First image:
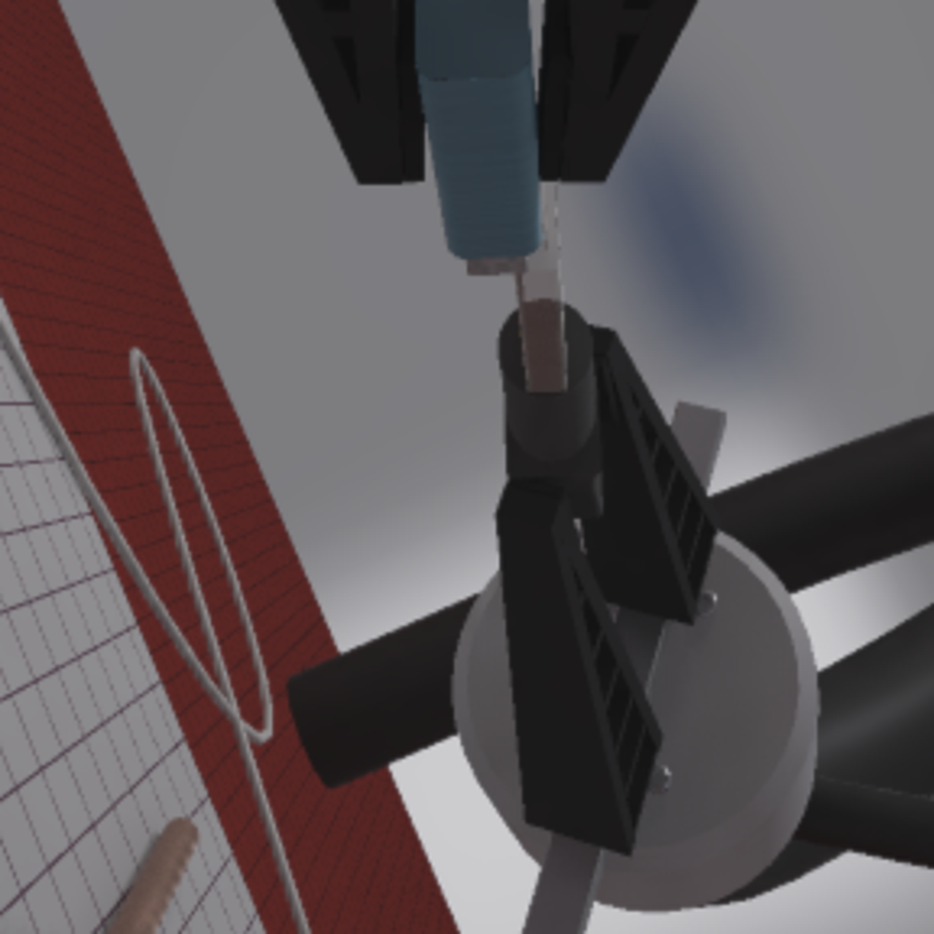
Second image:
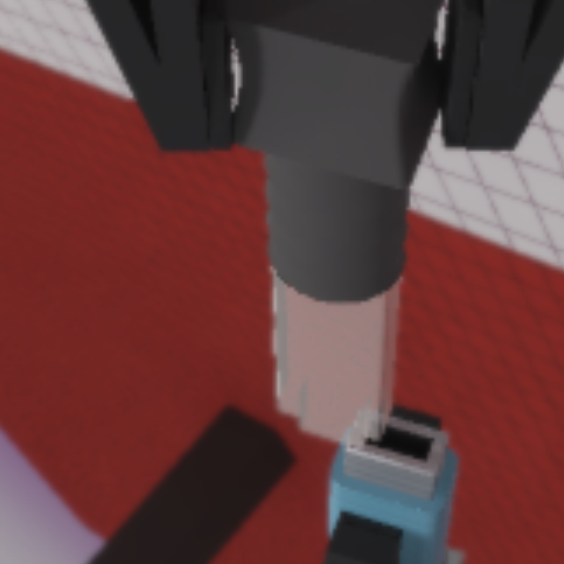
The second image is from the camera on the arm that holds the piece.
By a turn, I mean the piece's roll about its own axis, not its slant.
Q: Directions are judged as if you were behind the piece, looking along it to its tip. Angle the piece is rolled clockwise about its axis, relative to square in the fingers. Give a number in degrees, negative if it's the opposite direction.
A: 19

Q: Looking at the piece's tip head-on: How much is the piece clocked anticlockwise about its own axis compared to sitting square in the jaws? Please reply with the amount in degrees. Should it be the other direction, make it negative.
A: 19

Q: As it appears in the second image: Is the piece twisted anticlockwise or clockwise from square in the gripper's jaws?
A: Clockwise
